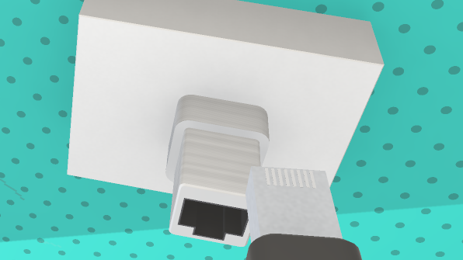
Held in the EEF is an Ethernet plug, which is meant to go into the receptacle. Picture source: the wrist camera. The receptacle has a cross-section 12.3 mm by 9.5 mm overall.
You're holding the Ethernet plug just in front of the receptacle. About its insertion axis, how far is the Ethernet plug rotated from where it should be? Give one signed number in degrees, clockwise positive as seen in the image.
-5°

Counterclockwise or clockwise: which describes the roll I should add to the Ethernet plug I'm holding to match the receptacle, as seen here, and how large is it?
Clockwise, 5°.

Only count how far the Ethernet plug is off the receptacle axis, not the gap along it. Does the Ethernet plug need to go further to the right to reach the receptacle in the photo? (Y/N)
N

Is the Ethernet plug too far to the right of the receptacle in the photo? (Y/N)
Y

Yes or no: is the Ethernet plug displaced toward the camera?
Yes

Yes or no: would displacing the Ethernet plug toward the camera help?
No

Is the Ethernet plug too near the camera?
Yes

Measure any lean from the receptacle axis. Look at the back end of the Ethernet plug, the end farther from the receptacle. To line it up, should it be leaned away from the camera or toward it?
Toward it

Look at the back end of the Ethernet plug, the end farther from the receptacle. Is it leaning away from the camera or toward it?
Away

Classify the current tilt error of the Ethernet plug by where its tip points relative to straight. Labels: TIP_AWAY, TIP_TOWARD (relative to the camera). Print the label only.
TIP_TOWARD

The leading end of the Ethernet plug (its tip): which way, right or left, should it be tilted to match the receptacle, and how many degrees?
Right, 4°
